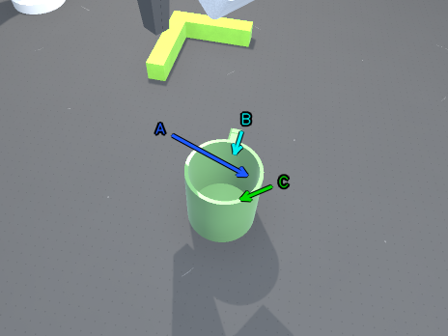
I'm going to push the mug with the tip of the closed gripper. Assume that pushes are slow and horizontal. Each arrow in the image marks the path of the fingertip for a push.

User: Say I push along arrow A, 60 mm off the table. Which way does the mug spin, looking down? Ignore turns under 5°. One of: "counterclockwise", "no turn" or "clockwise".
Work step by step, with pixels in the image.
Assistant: The push goes from (173, 135) to (246, 175).
In the image, it goes mostly right.
The center of mass is at (223, 190). Projected to the push's height, it's at (224, 175).
The push's line passes above the center of mass.
Pushing right, above the center of mass, turns it clockwise.
Answer: clockwise
